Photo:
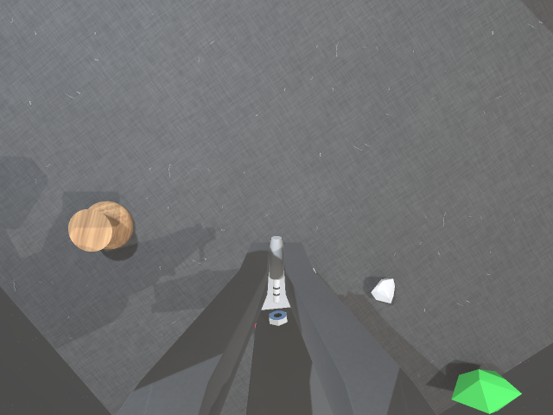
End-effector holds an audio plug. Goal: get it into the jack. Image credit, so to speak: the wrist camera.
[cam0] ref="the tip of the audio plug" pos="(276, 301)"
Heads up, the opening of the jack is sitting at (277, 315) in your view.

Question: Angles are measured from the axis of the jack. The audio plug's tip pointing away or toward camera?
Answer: away

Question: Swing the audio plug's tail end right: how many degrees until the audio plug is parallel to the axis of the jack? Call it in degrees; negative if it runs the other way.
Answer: -5
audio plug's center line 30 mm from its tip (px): (276, 245)
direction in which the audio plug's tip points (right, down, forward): [0.00, 0.97, 0.24]
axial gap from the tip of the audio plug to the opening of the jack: 8.0 mm
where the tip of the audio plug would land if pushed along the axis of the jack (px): (277, 316)
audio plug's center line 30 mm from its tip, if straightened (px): (270, 243)
